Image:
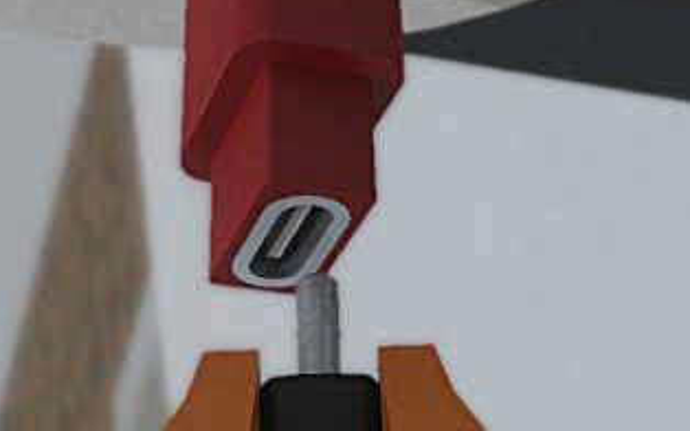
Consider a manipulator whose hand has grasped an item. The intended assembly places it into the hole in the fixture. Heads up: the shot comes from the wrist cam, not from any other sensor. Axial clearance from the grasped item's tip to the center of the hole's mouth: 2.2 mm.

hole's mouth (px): (290, 242)
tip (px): (318, 304)
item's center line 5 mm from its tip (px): (319, 387)
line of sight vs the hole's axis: 62 deg
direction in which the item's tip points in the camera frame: [-0.03, -0.72, 0.69]
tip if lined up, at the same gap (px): (290, 277)

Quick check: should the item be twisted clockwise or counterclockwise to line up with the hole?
clockwise

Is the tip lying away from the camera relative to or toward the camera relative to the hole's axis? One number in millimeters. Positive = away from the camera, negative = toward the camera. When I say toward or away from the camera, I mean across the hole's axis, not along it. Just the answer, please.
3.4

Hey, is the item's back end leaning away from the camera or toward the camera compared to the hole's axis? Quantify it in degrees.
0 deg

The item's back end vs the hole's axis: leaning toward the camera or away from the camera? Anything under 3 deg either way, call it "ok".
ok

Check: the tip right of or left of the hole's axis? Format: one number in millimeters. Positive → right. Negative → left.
1.6

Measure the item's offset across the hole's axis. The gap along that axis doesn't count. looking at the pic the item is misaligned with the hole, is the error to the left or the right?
to the right
